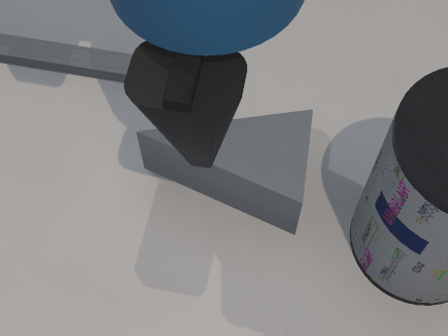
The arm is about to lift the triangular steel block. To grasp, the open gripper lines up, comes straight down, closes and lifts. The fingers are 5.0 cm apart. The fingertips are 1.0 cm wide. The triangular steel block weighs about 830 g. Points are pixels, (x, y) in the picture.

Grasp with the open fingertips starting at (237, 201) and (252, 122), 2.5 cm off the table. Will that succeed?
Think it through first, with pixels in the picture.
Way in: clear.
The fingers overlap it by 1.6 cm from their tips.
Width at the pads: 3.9 cm
Once gripped, the pads press on it about 15° from head-on.
Weight: about 830 g
Center of mass: (248, 165), 0.3 cm horizontally from the middle of where it's gripped
The pads can hold that.
Answer: Yes.
